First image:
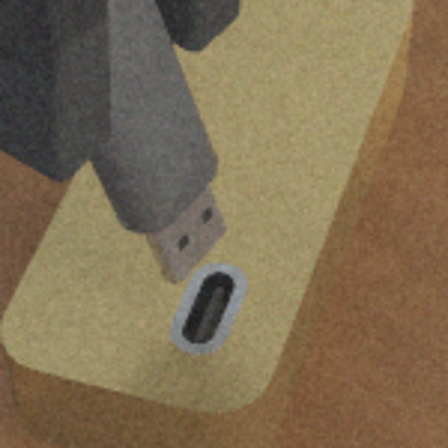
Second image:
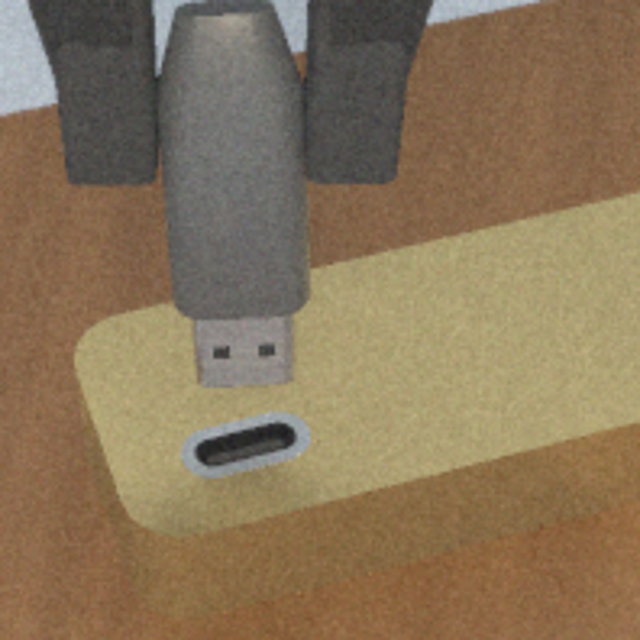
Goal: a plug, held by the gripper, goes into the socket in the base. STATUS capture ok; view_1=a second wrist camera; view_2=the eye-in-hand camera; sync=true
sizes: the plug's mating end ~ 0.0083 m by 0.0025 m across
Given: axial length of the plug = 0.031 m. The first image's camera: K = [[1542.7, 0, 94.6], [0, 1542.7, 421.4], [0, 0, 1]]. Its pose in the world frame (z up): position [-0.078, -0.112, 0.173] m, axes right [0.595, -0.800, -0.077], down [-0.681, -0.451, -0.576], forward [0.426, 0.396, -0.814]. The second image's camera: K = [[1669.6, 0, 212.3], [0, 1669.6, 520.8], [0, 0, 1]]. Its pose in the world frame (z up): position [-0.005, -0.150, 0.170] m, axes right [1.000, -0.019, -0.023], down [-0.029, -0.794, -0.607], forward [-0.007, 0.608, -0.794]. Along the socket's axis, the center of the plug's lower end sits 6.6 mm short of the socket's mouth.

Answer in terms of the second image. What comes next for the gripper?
Swing the plug's top 3 deg right and 20 deg to the near side, pivoting on its bottom. Turn it 17 deg counterclockwise, as seen from its top. Move the plug 1.3 mm to the near side. Then guide it straight in.
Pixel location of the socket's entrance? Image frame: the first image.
(208, 307)
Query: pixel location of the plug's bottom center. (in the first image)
(196, 254)
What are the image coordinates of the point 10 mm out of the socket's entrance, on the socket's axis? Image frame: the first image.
(206, 235)
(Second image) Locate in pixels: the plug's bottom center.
(246, 380)
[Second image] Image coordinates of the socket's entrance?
(245, 444)
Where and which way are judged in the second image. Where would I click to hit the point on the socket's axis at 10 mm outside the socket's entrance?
(245, 364)
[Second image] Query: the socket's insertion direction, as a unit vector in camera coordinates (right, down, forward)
[0.02, 0.61, 0.79]
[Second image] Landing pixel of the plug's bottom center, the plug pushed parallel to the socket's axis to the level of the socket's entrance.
(247, 432)
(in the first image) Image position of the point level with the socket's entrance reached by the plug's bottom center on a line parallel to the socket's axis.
(198, 300)
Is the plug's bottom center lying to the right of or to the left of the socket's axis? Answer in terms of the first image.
left
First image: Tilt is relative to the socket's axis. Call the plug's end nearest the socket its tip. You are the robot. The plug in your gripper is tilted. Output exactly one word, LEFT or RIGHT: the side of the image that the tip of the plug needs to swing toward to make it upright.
LEFT
